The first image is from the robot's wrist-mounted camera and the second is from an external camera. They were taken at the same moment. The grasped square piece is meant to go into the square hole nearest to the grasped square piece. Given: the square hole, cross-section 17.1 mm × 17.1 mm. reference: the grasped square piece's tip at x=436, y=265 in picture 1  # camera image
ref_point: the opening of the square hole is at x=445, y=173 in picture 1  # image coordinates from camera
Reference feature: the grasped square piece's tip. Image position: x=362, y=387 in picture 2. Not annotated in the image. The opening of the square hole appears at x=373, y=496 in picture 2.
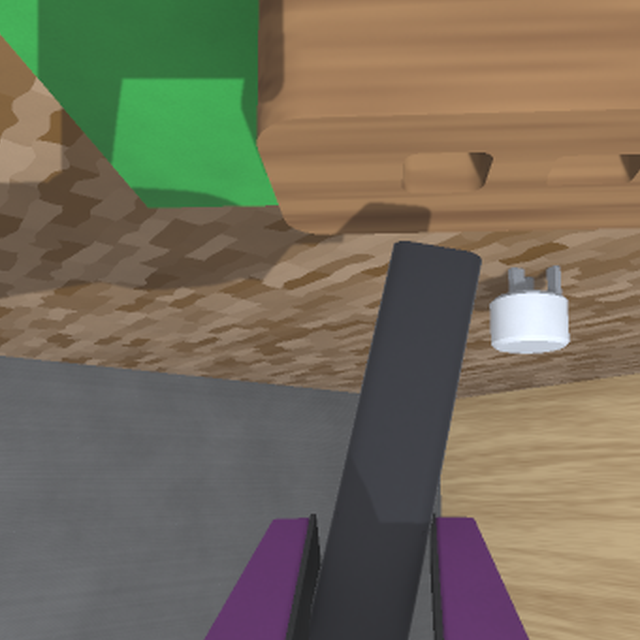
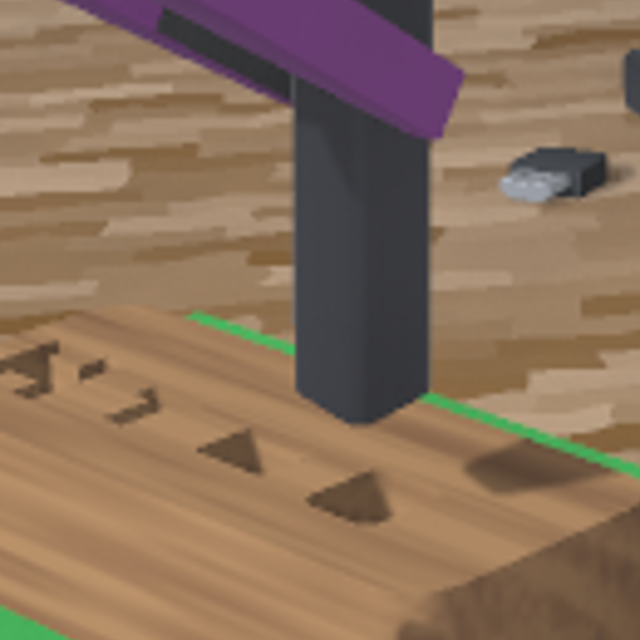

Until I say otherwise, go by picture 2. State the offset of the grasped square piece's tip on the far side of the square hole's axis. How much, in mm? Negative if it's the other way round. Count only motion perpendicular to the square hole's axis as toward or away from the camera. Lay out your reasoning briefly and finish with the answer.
Picture 2: tip at x=362, y=387, square hole at x=373, y=496
Picture 1: tip at x=436, y=265, square hole at x=445, y=173
Let g be the gap along the axis, d the offset away from picture 2's camera, and s the offset to the right in picture 2
s ≈ -0.4 mm
In picture 2 it looks 16.7 mm out along the axis: 0.92 g + 0.39 d = 16.7
In picture 1 it looks -2.3 mm across the axis (right is positive): 0.71 d - 0.7 s = -2.3
Solving: g = 19.7 mm, d = -3.6 mm
So: -3.6
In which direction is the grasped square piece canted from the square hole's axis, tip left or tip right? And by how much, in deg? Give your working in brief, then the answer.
Tip at x=362, y=387
30 mm back along its center line: x=362, y=221
If it were straight, that would be at x=347, y=202
The difference has a component of 13.1 px right
At about 6.64 px/mm, that's 13.1 / 6.64 = 2.0 mm
Its tail end leans asin(2.0 / 30) = 4° that way, so its tip points left
So: left, 4 deg
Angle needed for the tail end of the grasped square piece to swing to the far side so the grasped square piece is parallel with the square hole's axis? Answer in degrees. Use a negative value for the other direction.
+13
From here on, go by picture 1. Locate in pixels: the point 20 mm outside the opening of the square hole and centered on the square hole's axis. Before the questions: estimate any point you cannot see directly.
x=448, y=271
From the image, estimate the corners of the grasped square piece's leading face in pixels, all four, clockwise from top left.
x=392, y=238, x=484, y=253, x=475, y=289, x=394, y=275
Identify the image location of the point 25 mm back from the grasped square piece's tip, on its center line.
x=410, y=389
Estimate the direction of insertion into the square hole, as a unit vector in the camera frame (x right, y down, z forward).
[-0.01, -0.99, 0.14]
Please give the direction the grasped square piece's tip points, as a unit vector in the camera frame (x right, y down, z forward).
[0.22, -0.95, 0.22]
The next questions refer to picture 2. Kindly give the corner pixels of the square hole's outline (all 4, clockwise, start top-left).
x=296, y=500, x=380, y=466, x=450, y=492, x=367, y=528
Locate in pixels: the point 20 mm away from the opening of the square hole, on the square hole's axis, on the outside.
x=364, y=376
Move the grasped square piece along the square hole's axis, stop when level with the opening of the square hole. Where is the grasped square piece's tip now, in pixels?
x=371, y=505
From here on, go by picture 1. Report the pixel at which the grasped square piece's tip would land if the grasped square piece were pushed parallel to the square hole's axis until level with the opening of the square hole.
x=433, y=168
